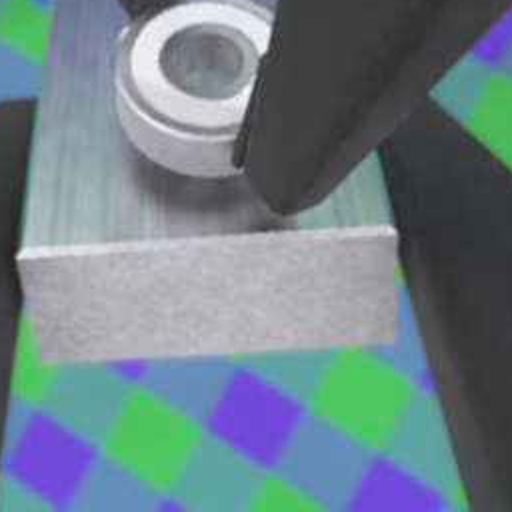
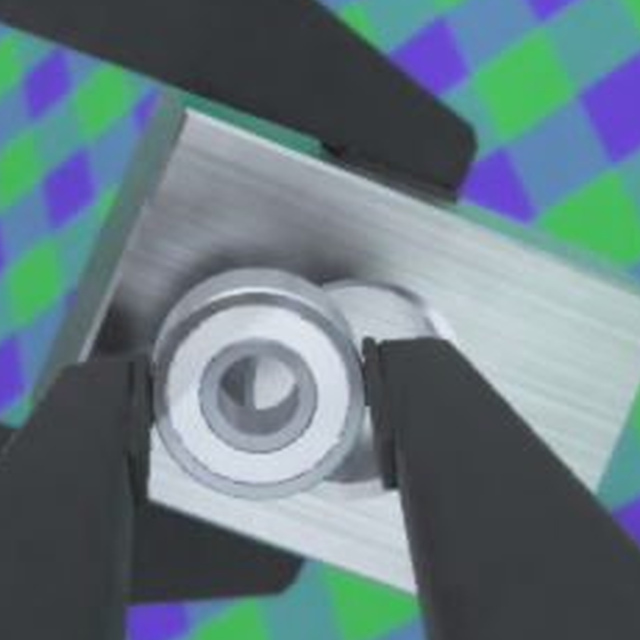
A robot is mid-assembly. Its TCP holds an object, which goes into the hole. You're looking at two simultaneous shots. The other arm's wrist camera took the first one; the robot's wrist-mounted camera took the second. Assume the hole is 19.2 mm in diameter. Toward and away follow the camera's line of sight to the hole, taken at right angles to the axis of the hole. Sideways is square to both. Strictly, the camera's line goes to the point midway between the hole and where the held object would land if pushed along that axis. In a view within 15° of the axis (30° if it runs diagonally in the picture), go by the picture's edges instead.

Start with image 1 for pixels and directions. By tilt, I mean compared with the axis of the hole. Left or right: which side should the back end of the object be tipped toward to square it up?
Left
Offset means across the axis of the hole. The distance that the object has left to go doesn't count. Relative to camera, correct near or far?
Far
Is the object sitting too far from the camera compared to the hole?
No
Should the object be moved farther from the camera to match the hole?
Yes
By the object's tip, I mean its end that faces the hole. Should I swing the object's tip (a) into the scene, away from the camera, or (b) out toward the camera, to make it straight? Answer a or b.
b
